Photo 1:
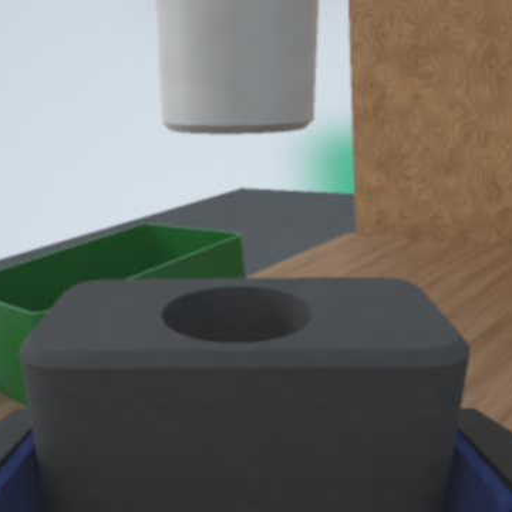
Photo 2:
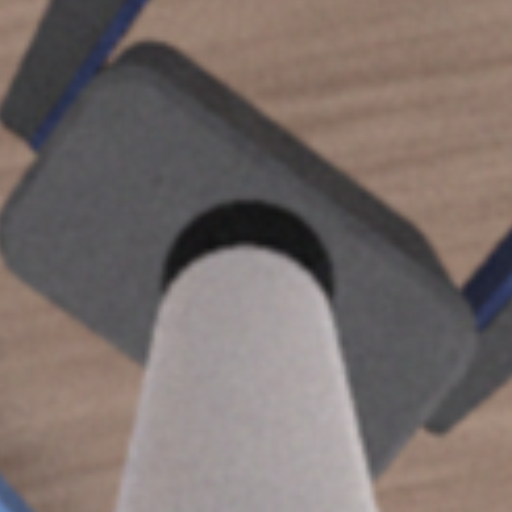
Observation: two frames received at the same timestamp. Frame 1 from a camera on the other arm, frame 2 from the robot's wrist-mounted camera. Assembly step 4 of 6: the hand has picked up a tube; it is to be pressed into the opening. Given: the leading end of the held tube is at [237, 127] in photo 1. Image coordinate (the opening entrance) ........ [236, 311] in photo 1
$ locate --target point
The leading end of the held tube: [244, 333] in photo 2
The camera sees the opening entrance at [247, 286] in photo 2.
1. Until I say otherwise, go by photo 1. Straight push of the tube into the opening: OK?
Yes. It's lined up and straight, so guide it straight in.
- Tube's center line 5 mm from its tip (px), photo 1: [236, 85]
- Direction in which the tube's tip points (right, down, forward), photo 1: [0.02, 0.92, 0.40]
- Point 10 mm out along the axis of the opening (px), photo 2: [247, 303]
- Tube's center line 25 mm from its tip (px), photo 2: [244, 392]
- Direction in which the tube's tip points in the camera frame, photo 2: [0.03, -0.29, 0.96]
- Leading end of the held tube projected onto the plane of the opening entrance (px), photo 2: [244, 287]
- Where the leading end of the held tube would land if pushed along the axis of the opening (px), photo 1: [238, 310]
